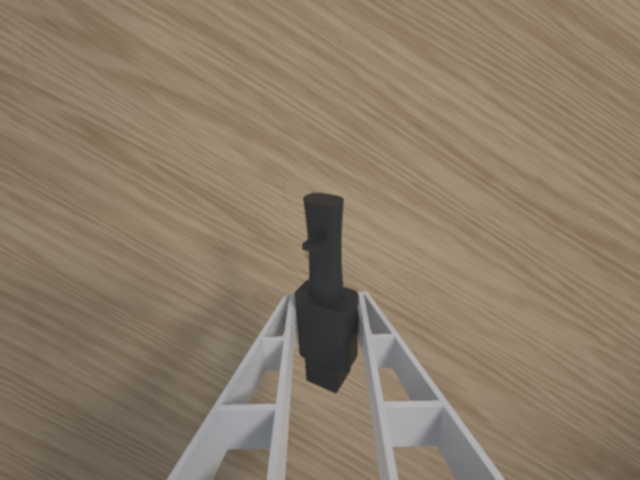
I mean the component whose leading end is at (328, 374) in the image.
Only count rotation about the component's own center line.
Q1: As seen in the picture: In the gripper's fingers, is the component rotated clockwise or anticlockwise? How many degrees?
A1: 29.4° clockwise
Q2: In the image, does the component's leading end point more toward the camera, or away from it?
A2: away
